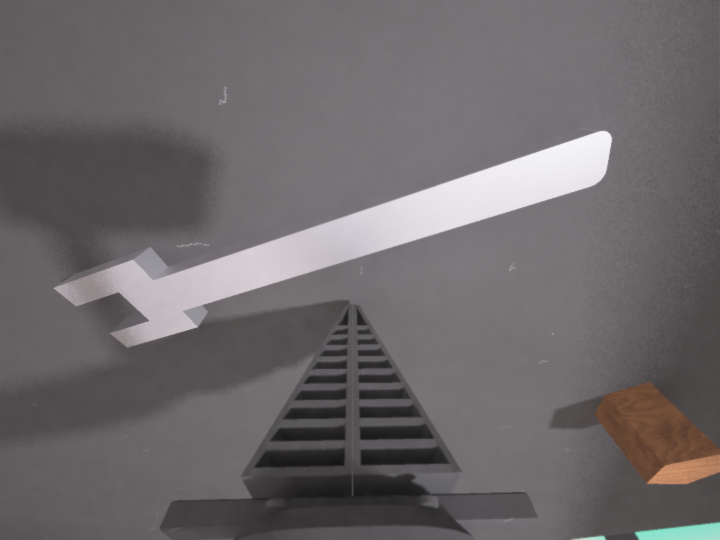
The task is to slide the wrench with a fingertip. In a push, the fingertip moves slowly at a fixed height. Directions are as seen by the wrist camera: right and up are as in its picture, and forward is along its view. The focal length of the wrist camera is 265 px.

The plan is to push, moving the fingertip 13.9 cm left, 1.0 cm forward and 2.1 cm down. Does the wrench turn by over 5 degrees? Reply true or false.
false
